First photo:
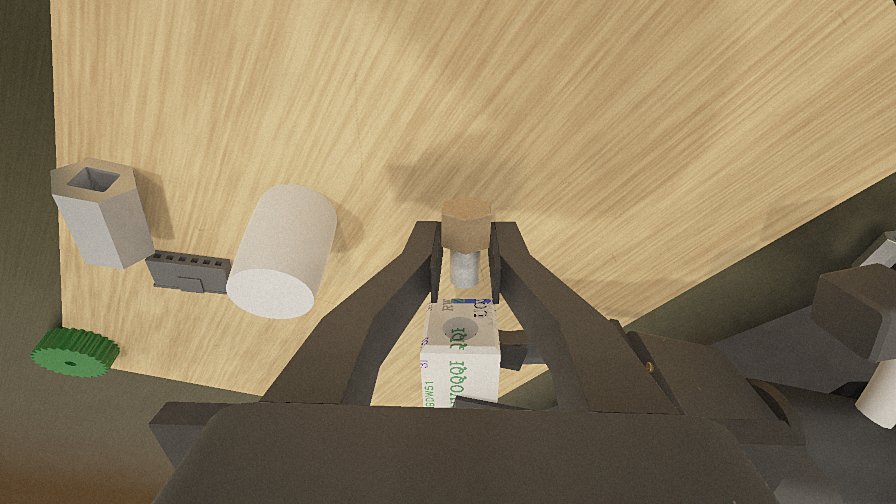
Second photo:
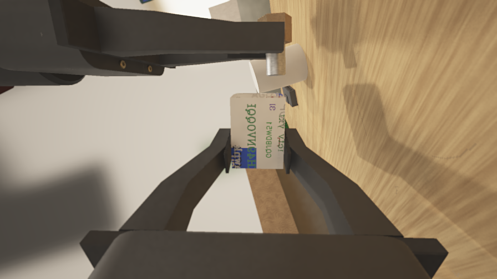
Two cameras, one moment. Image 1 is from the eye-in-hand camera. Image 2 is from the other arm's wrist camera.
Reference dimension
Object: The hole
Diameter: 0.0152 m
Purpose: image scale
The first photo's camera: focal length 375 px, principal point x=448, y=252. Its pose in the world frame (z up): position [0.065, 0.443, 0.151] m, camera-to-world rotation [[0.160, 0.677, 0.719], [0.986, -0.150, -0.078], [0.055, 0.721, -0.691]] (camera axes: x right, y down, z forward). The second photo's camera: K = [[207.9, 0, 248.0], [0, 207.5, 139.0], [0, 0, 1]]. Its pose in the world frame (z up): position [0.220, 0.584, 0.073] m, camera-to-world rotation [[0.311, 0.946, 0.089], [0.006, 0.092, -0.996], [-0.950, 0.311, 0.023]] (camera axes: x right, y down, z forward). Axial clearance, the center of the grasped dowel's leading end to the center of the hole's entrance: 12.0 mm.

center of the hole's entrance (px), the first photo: x=460, y=328
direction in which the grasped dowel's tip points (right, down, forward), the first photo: [0.00, 0.85, 0.53]
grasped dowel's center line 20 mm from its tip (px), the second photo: x=275, y=44
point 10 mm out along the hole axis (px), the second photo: x=250, y=79

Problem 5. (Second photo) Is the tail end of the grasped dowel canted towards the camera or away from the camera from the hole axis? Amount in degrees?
1° towards
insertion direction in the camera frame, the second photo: [0.01, 0.97, 0.25]
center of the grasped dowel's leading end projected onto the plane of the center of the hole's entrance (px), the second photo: x=275, y=93
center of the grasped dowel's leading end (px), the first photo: x=464, y=280
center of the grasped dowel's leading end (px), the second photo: x=276, y=75

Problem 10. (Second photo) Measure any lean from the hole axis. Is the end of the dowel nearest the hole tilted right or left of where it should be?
right

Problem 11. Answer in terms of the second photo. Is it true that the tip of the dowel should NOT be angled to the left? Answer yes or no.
no
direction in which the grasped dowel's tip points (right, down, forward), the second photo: [0.07, 0.96, 0.26]
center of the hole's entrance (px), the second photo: x=250, y=93
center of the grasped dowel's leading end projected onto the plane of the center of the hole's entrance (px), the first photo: x=464, y=302
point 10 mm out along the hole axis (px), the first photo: x=460, y=309

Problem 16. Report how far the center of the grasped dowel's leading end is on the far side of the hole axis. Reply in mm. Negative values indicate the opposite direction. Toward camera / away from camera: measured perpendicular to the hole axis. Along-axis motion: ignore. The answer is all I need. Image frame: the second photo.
-0.9
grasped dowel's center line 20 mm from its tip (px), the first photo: x=465, y=242
